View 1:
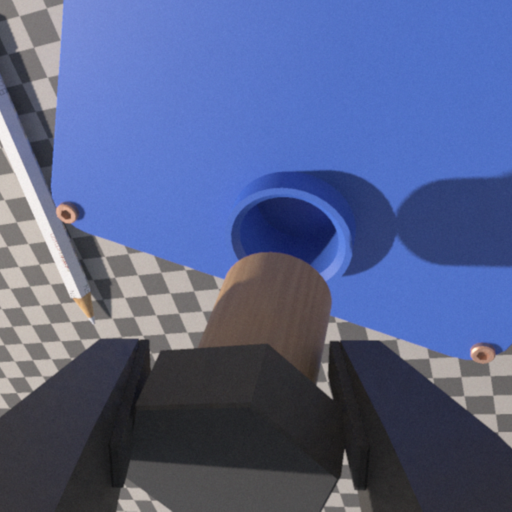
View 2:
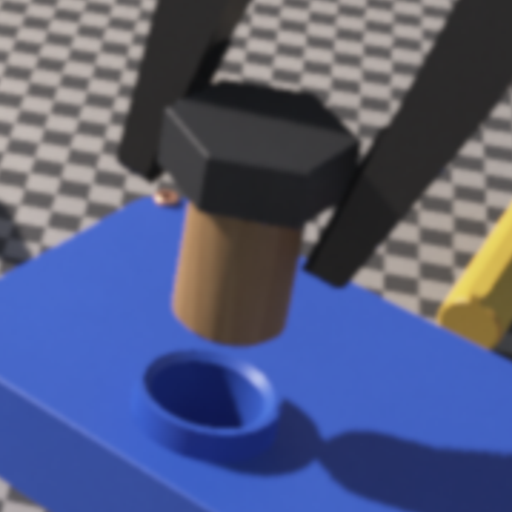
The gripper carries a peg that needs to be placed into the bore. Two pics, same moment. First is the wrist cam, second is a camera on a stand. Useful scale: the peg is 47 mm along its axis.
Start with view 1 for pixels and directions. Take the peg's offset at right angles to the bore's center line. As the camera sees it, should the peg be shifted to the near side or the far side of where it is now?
the far side
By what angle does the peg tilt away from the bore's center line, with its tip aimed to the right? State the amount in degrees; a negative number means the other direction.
0.0
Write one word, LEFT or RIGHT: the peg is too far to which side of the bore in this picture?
RIGHT
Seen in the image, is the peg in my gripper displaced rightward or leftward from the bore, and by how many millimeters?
Rightward, 1.1 mm
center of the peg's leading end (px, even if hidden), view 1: (278, 290)
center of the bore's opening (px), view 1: (287, 244)
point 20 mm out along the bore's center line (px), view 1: (270, 298)
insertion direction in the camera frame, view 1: [0.24, -0.58, 0.78]
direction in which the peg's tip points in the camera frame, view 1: [0.24, -0.58, 0.78]
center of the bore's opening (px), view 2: (208, 388)
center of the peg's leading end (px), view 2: (227, 319)
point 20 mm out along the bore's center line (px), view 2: (222, 310)
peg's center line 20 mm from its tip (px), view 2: (242, 238)
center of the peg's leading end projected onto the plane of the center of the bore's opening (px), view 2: (215, 389)
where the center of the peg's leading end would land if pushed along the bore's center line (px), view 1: (292, 242)
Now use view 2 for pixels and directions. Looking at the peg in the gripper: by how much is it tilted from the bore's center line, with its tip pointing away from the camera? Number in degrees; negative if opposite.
0.0
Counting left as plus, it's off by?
-1.4 mm
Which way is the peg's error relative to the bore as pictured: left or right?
Right
